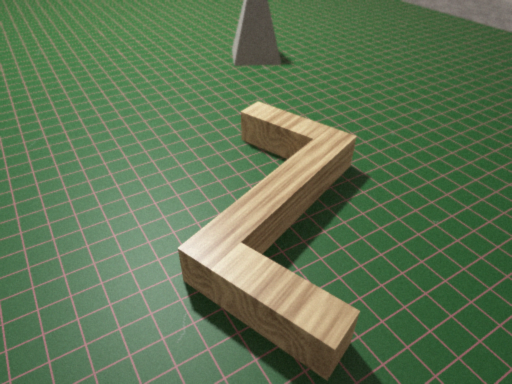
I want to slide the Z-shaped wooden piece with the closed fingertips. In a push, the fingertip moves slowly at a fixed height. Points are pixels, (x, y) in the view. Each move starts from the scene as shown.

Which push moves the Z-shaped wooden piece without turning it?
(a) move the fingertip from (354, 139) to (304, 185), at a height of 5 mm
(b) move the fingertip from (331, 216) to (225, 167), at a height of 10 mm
(a)

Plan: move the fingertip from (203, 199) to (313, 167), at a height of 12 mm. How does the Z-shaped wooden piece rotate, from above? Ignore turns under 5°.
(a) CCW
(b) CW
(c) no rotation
b

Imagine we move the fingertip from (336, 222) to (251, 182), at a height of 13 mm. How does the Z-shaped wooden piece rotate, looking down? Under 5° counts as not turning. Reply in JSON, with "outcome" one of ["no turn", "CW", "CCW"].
{"outcome": "no turn"}

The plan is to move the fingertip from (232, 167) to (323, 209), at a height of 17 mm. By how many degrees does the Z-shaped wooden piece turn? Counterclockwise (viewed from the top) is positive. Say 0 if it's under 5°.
0

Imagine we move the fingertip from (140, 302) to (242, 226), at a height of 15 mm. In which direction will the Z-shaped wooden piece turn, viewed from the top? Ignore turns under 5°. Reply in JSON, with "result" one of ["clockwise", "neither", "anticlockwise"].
{"result": "neither"}

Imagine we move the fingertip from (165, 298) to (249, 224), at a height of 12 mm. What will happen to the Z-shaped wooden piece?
It slides along with almost no turn.

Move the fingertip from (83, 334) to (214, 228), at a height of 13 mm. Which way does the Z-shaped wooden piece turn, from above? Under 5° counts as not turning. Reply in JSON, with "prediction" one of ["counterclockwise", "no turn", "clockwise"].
{"prediction": "no turn"}

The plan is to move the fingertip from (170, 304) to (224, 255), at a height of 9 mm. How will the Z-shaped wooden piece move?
It slides along with almost no turn.
